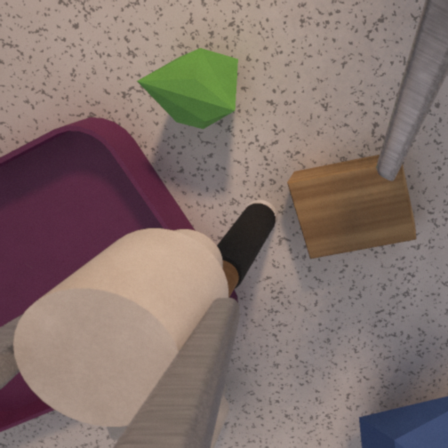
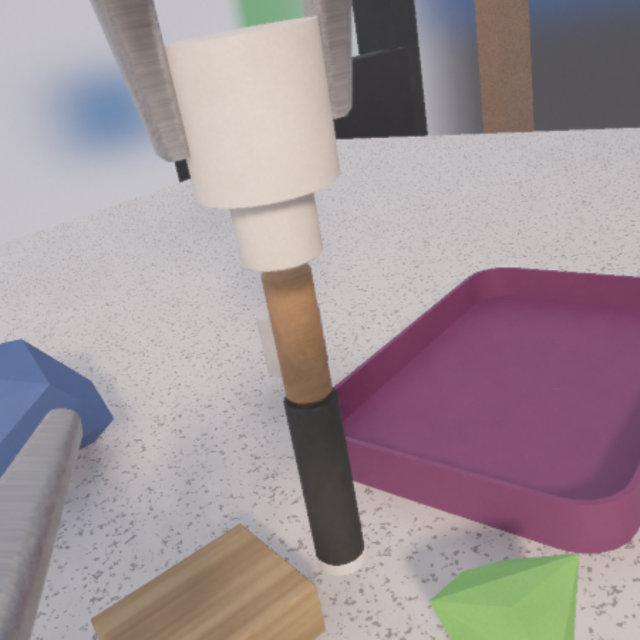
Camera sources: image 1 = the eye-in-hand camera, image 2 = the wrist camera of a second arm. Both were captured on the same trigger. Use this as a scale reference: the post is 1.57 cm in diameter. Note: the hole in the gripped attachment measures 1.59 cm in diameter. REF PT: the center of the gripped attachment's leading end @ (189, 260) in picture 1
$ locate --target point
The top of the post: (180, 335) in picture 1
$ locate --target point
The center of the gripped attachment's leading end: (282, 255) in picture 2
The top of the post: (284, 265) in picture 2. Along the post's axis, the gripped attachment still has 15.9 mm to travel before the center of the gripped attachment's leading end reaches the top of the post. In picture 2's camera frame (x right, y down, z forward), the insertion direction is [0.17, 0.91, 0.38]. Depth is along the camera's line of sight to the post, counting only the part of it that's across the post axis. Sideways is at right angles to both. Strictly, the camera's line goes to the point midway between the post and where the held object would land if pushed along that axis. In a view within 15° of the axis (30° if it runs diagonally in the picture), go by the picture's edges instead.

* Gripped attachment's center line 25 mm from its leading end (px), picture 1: (152, 301)
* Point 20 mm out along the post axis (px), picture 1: (155, 372)
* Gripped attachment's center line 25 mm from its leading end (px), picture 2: (262, 151)
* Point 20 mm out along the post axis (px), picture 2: (272, 201)
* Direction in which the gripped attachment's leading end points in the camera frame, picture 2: [0.17, 0.89, 0.42]
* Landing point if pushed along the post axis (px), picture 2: (294, 315)
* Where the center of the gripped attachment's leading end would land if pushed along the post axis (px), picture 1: (207, 238)

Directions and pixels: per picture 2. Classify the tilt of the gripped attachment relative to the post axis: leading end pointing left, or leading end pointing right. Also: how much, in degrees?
0°

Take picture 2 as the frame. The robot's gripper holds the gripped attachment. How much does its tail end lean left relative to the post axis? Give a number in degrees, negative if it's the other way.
0

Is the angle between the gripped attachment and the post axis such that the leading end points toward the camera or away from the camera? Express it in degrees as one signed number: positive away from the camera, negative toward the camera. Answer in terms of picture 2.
3

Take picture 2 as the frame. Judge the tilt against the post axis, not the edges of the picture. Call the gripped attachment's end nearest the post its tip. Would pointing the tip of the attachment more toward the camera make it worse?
No

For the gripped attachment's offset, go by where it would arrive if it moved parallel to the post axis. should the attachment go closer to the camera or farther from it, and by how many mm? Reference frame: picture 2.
farther from the camera, 40.8 mm

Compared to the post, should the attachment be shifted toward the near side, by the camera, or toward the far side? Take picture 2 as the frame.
Toward the far side, 40.8 mm.
